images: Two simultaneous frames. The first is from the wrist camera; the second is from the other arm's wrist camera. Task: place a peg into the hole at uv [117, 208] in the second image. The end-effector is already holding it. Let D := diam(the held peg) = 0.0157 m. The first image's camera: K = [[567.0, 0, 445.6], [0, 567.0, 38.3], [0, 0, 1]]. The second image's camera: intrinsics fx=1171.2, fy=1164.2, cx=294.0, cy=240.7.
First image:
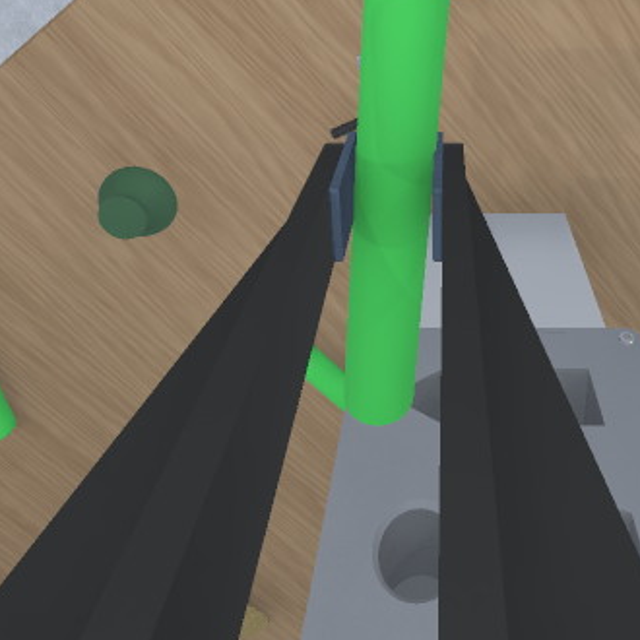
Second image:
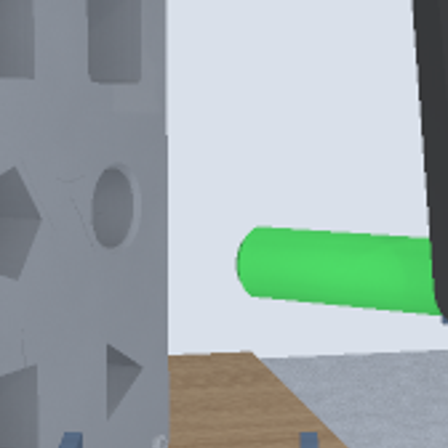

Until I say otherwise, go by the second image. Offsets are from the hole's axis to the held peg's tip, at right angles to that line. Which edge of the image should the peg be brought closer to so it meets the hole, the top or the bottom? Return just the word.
top
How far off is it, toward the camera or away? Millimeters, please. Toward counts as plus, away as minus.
-11 mm
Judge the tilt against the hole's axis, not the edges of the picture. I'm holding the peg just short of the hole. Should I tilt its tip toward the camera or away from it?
Toward the camera.
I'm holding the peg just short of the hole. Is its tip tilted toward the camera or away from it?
Away from the camera.
